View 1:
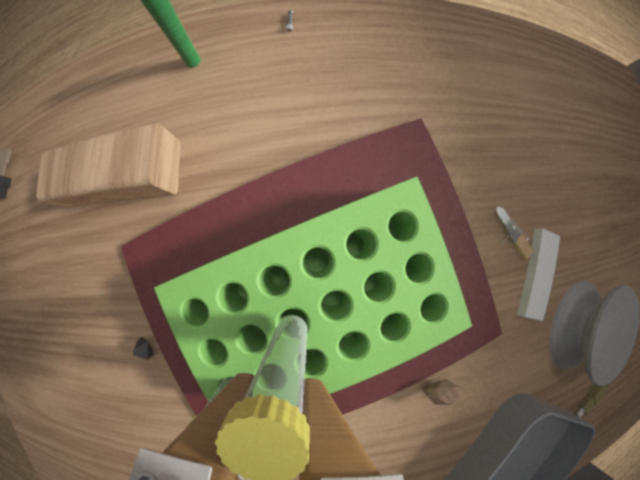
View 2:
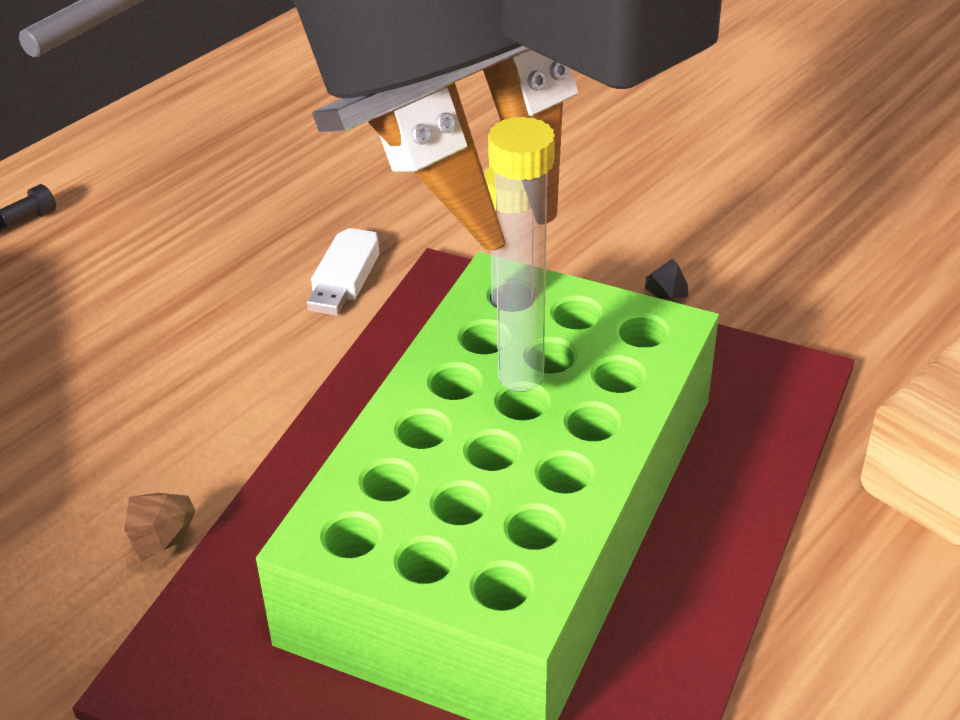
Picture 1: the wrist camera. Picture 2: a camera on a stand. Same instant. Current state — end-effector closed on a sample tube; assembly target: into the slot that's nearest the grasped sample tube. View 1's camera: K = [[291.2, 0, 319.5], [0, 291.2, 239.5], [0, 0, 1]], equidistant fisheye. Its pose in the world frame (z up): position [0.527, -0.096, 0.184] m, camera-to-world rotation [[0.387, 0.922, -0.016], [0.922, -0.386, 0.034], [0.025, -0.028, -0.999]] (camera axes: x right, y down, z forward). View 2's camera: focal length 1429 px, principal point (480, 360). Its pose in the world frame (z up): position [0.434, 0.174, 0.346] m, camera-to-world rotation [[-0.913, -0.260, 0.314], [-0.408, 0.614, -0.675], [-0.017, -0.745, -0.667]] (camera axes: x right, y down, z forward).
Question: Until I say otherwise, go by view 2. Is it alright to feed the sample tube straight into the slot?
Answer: Yes. It's lined up and straight, so guide it straight in.
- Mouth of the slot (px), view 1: (292, 323)
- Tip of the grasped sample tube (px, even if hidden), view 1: (292, 329)
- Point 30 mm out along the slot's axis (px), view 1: (287, 343)
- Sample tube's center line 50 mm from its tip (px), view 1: (280, 375)
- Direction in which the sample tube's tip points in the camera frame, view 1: [-0.02, 0.03, 1.00]
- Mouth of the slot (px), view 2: (522, 400)
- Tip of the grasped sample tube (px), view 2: (521, 377)
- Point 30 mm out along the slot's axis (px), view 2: (522, 326)
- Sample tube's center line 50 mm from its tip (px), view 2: (521, 245)
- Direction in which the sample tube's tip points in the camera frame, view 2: [0.02, 0.75, 0.67]
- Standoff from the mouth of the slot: 0.009 m
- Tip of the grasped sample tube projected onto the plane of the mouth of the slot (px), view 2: (520, 400)
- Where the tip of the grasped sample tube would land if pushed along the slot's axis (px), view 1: (293, 324)

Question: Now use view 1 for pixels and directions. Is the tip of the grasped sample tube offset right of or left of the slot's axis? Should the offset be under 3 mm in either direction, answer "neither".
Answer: neither

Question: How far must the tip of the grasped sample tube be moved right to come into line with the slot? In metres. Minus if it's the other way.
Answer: 0.000
